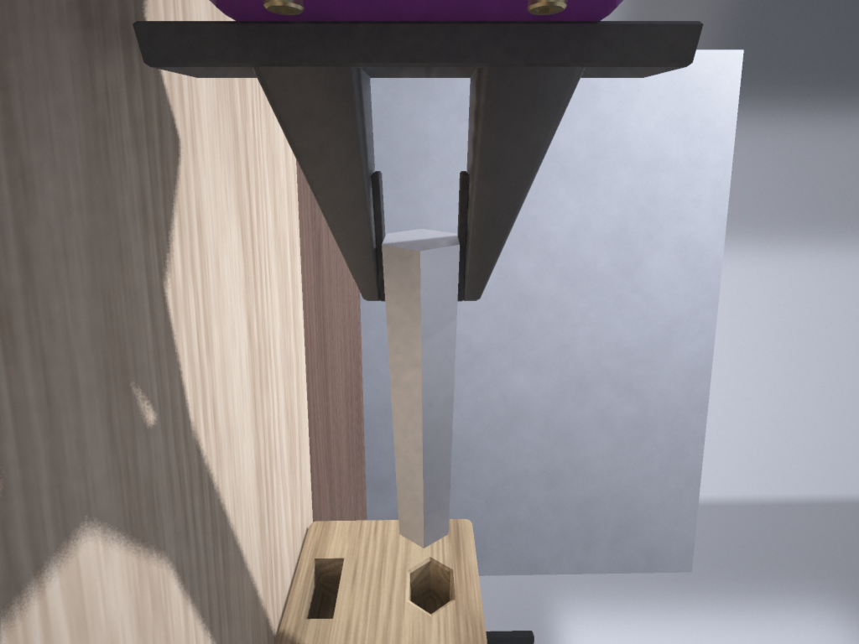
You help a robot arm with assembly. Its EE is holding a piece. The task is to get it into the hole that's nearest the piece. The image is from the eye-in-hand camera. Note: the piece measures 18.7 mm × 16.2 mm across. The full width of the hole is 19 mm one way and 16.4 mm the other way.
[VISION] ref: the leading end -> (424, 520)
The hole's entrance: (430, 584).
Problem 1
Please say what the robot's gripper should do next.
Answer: Shift the piece 2 mm right and 1 mm to the near side. Then push it straight in.
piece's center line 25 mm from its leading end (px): (423, 469)
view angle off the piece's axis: 34.0 degrees
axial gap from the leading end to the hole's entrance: 38 mm
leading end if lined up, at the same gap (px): (430, 522)
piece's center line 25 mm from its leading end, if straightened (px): (423, 469)
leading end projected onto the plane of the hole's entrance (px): (424, 583)
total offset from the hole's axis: 2 mm
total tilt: 0.0 degrees
